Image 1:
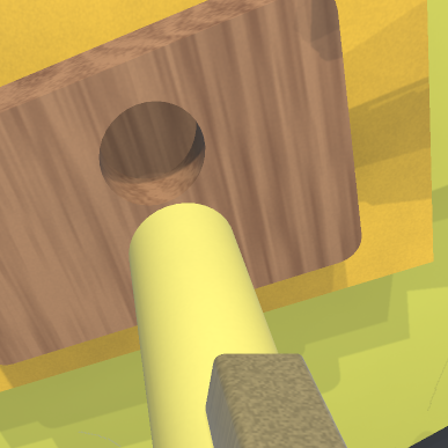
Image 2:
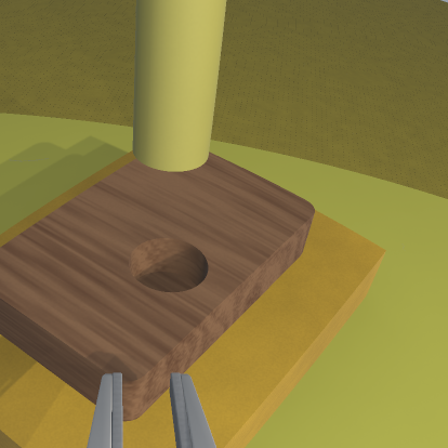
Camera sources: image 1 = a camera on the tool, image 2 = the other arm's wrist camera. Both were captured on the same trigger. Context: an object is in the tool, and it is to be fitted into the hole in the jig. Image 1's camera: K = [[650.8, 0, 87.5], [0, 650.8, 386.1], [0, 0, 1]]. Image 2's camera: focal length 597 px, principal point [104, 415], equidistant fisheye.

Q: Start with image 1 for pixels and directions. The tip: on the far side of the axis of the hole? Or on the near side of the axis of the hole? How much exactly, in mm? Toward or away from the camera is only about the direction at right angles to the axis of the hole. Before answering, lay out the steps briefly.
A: Image 1: tip at [181, 252], hole at [152, 156]
Image 2: tip at [170, 150], hole at [168, 263]
Let g be the gap along the axis, d the offset away from image 1's camera, and s the offset to the right in image 1
s ≈ 1.5 mm
In image 1 it looks 18.2 mm out along the axis: 0.4 g + 0.92 d - 0.01 s = 18.2
In image 2 it looks 30.6 mm out along the axis: 0.73 g + 0.42 d - 0.54 s = 30.6
Solving: g = 42.2 mm, d = 1.5 mm
Final answer: Far side, 1.5 mm
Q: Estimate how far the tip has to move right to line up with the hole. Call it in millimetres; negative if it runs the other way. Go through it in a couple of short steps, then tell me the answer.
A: Tip at [181, 252], hole at [152, 156]
Gap along the axis ≈ 41.8 mm
Pushed straight in, it lands at [159, 161]
Its miss has a component of 6.4 px right
Scale that way ≈ 4.29 px/mm
Offset = 6.4 / 4.29 = 1.5 mm
Final answer: -1.5
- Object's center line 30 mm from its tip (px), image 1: [206, 351]
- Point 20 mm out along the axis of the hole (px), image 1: [160, 194]
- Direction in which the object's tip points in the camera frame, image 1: [-0.02, -0.67, 0.74]
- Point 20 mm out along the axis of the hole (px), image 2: [173, 214]
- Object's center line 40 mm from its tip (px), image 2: [180, 11]
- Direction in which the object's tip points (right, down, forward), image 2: [0.01, 0.54, 0.84]
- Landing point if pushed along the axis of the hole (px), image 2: [161, 263]
